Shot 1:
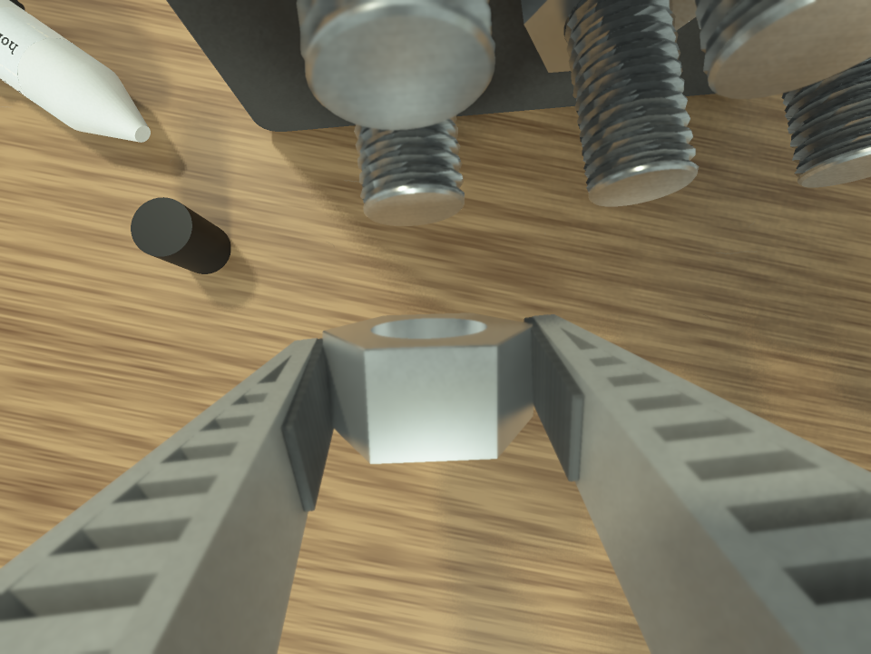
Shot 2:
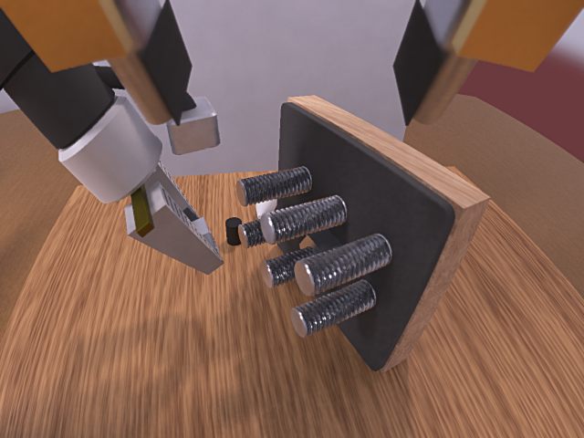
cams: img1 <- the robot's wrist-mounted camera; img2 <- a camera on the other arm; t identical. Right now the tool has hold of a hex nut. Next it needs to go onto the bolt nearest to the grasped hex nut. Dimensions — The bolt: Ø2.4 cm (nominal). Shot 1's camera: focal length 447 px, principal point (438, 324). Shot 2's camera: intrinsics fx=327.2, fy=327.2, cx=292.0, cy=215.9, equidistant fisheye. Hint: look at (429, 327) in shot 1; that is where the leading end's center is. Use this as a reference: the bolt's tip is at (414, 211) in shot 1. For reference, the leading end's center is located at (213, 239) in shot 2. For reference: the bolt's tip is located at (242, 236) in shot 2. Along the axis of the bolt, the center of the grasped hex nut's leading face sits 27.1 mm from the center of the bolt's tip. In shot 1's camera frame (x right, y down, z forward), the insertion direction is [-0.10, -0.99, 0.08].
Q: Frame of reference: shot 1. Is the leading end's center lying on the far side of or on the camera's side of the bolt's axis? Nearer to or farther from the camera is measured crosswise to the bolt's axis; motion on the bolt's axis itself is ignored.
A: camera's side

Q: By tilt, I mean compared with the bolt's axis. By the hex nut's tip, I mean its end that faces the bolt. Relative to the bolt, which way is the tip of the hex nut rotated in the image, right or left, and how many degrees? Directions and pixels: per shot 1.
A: Right, 4 degrees

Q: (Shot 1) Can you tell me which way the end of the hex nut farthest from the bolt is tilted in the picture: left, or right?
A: Left

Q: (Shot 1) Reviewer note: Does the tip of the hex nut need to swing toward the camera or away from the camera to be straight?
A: The tip needs to swing 15° away from the camera.

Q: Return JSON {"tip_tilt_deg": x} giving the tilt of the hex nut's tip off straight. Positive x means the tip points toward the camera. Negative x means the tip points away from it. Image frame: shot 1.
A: {"tip_tilt_deg": 15}

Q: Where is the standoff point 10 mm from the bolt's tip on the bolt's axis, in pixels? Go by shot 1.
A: (419, 254)

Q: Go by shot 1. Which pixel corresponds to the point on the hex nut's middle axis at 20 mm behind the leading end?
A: (431, 418)

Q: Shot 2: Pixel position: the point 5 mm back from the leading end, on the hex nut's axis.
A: (208, 242)

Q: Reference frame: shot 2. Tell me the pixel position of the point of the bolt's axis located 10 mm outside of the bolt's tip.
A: (232, 239)

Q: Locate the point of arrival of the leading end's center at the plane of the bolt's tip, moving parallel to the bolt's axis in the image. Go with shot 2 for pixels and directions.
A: (242, 232)

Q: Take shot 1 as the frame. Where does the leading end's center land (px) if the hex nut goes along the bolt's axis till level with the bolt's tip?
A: (416, 201)
